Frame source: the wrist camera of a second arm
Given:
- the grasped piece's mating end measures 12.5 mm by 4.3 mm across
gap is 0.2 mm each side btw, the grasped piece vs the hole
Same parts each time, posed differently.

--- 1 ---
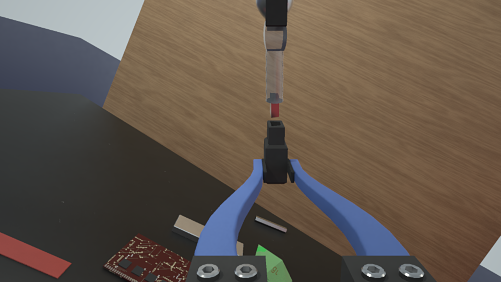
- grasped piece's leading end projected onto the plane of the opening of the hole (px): (274, 117)

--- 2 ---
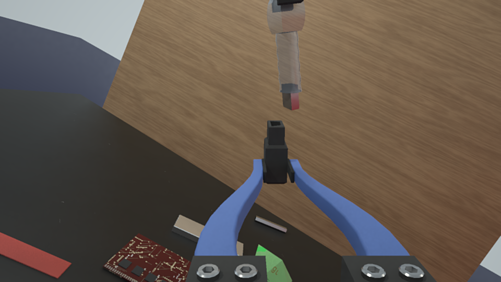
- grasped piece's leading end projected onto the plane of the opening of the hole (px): (291, 126)

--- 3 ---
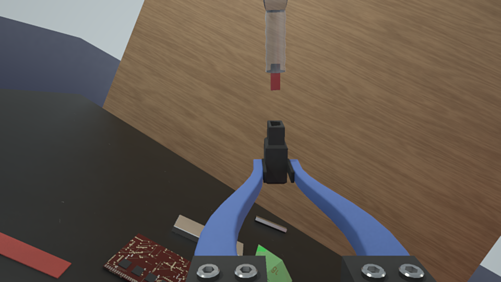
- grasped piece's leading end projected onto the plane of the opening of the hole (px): (274, 125)

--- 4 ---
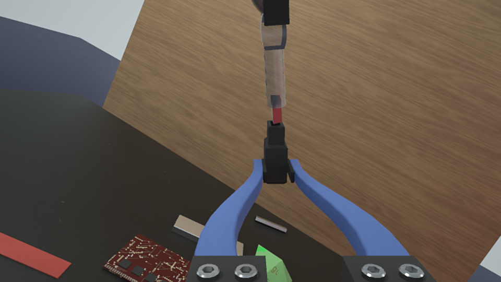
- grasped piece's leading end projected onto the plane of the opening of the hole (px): (276, 124)

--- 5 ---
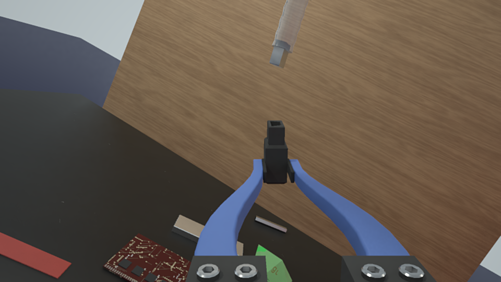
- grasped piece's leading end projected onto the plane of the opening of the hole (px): (275, 124)
